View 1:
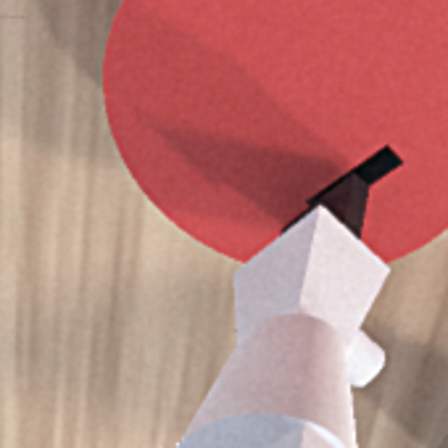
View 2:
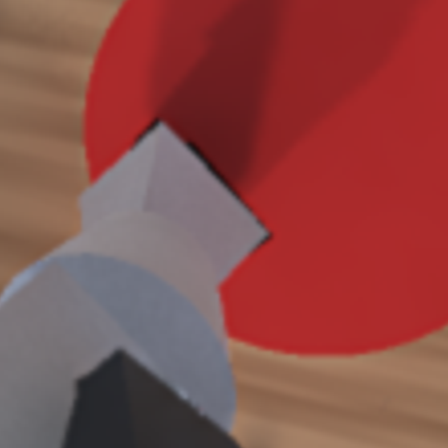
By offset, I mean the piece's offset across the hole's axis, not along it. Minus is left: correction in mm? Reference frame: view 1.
3.5 mm
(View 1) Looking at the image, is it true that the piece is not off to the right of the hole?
Yes
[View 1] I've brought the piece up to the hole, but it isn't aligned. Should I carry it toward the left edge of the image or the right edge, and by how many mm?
The right edge, 3.5 mm
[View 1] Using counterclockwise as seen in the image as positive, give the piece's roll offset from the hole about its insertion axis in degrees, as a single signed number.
3
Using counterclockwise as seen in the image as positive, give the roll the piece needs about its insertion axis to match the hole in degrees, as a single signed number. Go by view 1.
-3
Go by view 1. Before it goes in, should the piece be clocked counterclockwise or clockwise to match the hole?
clockwise
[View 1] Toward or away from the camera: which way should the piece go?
Toward the camera
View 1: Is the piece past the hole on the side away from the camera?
Yes
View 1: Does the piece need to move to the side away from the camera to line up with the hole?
No
